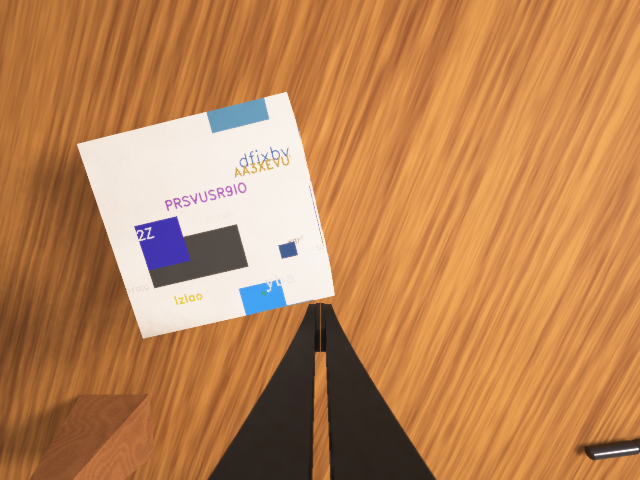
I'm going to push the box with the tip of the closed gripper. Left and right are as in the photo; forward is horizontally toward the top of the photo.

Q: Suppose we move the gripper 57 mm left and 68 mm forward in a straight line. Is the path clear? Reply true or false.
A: false
